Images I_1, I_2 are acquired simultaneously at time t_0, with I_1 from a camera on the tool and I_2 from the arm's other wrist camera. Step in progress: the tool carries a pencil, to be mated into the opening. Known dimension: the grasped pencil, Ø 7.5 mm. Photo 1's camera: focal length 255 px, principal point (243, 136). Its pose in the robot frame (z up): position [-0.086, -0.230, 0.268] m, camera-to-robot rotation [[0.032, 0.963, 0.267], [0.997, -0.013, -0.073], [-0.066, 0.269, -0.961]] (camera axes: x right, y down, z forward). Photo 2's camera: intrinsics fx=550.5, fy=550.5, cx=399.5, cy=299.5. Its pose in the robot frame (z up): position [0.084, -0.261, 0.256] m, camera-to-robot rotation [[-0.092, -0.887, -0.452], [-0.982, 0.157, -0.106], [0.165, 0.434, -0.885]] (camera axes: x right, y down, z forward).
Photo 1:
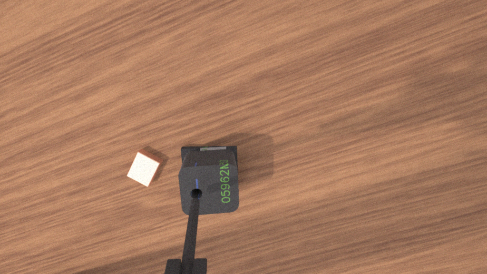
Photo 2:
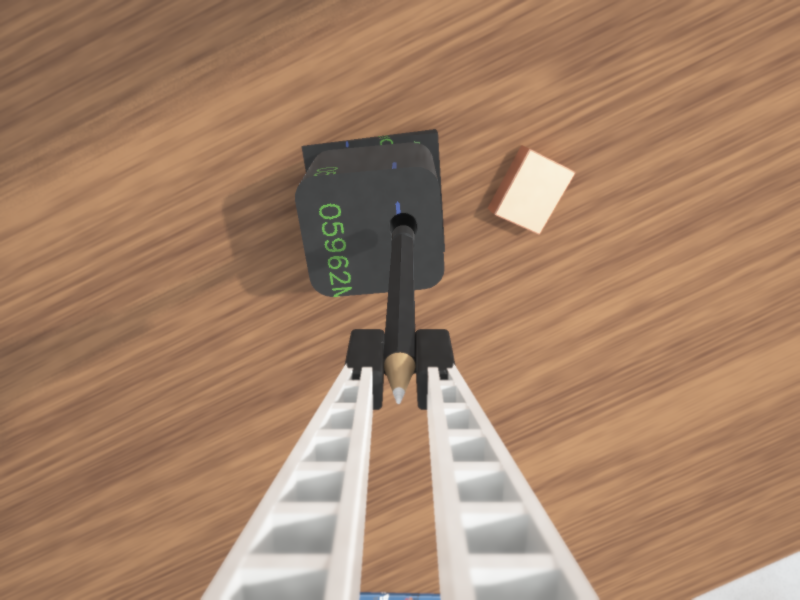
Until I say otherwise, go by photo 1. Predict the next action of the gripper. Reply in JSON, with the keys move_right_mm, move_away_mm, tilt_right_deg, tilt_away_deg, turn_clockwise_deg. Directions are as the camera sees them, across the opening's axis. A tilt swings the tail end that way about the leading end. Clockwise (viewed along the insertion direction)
{"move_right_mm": -0.1, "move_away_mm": -1.0, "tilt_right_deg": -1, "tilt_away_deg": -1, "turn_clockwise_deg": 0}
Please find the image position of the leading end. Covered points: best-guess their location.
(195, 201)
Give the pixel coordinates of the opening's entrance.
(196, 193)
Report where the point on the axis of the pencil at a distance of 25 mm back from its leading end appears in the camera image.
(193, 219)
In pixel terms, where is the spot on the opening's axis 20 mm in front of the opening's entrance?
(194, 206)
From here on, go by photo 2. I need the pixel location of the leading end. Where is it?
(403, 235)
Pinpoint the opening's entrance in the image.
(403, 226)
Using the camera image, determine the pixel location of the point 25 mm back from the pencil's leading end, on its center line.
(402, 263)
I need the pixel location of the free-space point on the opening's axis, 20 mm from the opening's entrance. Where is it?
(403, 247)
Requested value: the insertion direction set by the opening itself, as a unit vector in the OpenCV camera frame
[0.00, -0.45, 0.89]
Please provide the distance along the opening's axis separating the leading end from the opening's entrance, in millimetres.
11.2 mm
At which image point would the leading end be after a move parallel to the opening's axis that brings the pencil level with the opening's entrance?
(403, 224)
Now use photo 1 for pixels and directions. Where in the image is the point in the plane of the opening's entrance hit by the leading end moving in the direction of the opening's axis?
(196, 194)
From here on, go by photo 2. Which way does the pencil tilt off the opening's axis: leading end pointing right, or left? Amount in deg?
right, 1 deg
